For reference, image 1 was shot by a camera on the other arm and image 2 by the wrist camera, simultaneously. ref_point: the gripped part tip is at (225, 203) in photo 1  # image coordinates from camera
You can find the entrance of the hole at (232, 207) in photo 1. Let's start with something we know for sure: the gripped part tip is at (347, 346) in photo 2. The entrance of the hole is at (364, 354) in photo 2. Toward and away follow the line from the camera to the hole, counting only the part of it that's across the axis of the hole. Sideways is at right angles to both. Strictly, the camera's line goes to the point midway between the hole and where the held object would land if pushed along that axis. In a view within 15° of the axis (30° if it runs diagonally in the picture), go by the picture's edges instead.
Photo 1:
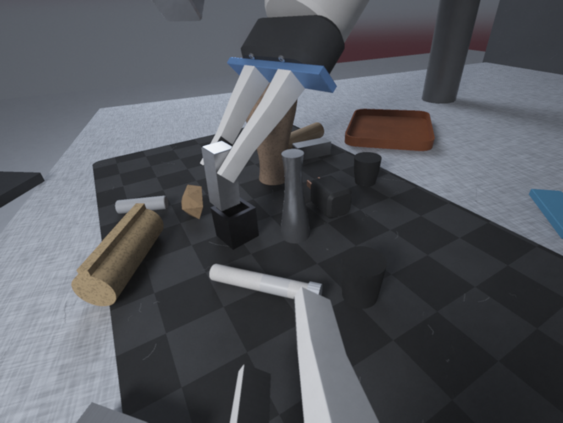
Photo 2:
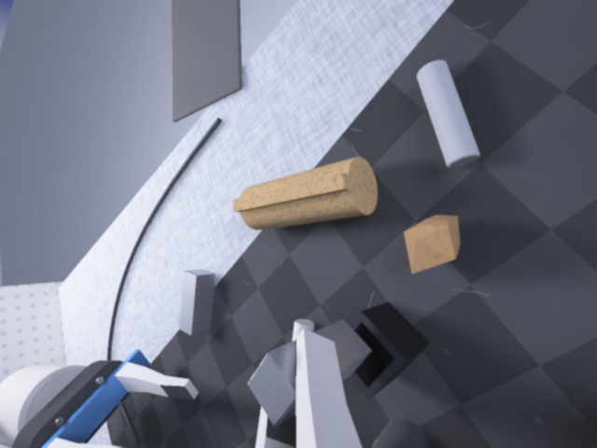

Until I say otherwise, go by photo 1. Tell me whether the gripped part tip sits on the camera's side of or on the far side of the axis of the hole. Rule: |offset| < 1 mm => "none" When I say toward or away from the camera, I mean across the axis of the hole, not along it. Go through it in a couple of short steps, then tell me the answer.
Photo 1: tip at (225, 203), hole at (232, 207)
Photo 2: tip at (347, 346), hole at (364, 354)
Let g be the gap along the axis, d the offset away from photo 1's camera, and s the offset to the right in photo 1
s ≈ -5.6 mm
In photo 1 it looks 4.3 mm out along the axis: 0.85 g + 0.53 d + 0.01 s = 4.3
In photo 2 it looks 5.0 mm out along the axis: 0.56 g - 0.81 d + 0.17 s = 5.0
Solving: g = 6.8 mm, d = -2.7 mm
Answer: Camera's side
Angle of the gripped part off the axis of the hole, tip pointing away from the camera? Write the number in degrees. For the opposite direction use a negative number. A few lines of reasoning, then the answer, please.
Tip at (225, 203)
30 mm back along its center line: (220, 169)
If it were straight, that would be at (218, 169)
The difference has a component of 0.6 px towards the camera
At about 0.57 px/mm, that's 0.6 / 0.57 = 1.1 mm
Its rear end leans asin(1.1 / 30) = 2° that way, so its tip points away from the camera
Answer: +2
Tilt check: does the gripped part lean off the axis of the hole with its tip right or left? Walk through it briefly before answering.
Tip at (225, 203)
30 mm back along its center line: (220, 169)
If it were straight, that would be at (218, 169)
The difference has a component of 2.0 px right
At about 1.36 px/mm, that's 2.0 / 1.36 = 1.5 mm
Its rear end leans asin(1.5 / 30) = 3° that way, so its tip points left
Answer: Left
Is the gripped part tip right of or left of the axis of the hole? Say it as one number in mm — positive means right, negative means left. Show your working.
Tip at (225, 203), hole at (232, 207)
Gap along the axis ≈ 6.7 mm
Pushed straight in, it lands at (226, 210)
Its miss has a component of 7.0 px left
Scale that way ≈ 1.24 px/mm
Offset = 7.0 / 1.24 = 5.6 mm
Answer: -5.6
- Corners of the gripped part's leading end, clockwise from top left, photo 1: (211, 202), (228, 196), (238, 203), (221, 211)
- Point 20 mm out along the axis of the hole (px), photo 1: (229, 186)
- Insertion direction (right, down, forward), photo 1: [0.05, 0.83, 0.55]
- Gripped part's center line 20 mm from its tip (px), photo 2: (320, 362)
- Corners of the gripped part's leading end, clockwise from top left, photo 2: (344, 321), (370, 349), (350, 372), (327, 344)
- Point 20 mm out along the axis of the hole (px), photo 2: (340, 367)
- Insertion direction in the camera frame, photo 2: [0.64, 0.03, 0.77]
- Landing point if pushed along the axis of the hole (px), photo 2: (355, 343)
